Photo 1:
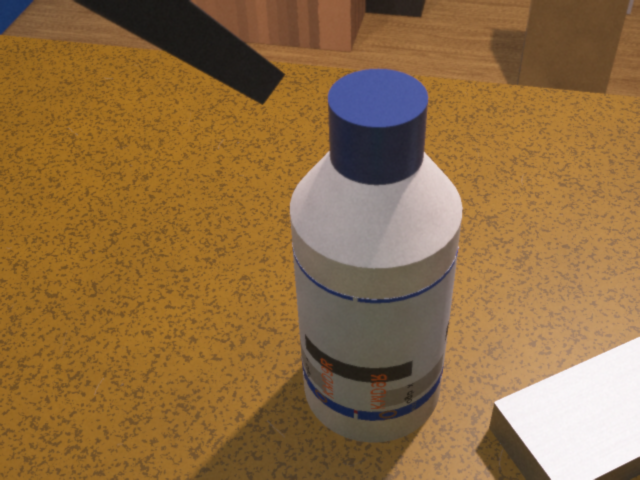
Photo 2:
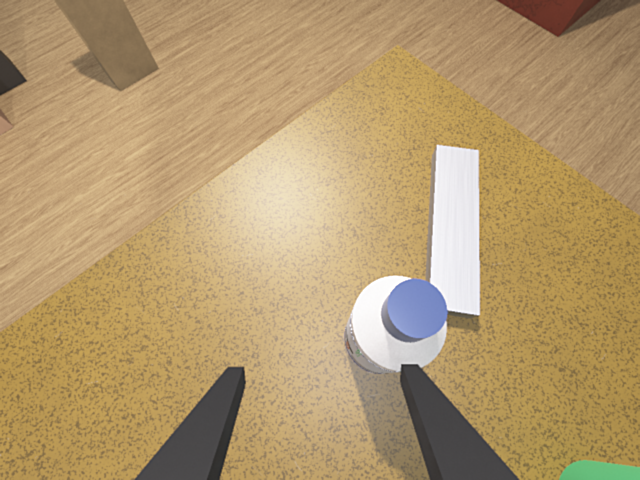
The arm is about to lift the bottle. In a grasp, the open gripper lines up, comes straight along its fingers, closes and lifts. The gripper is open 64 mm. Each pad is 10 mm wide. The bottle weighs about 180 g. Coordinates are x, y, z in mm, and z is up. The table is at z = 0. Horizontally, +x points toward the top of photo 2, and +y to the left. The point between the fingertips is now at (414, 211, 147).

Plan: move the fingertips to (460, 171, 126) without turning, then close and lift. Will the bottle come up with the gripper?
Yes

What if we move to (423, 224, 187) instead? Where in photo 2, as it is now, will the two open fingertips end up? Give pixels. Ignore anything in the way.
(181, 342) and (382, 339)

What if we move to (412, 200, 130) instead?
(275, 378) and (415, 376)
